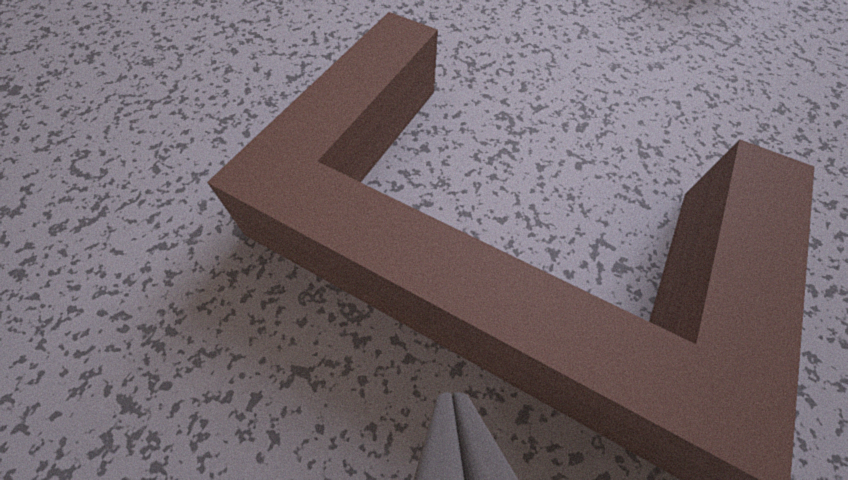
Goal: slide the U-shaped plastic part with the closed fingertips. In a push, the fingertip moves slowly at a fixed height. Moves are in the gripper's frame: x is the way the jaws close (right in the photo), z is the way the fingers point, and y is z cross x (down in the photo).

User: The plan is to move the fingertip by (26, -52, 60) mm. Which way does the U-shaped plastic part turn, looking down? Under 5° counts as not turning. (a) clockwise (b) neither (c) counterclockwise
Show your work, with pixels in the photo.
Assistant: The push goes from (451, 402) to (514, 156).
In the photo, it goes mostly up.
The center of mass is at (495, 233). Projected to the push's height, it's at (501, 217).
The push's line passes through the center of mass.
Pushing up, through the center of mass, slides it with almost no turn.
Answer: b

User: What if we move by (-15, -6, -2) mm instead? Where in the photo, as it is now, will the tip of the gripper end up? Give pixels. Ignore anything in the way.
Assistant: (387, 390)

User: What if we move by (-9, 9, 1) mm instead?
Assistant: (412, 429)

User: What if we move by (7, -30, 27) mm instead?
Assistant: (468, 248)

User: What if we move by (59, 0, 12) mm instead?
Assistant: (659, 369)

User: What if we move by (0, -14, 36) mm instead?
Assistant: (442, 286)
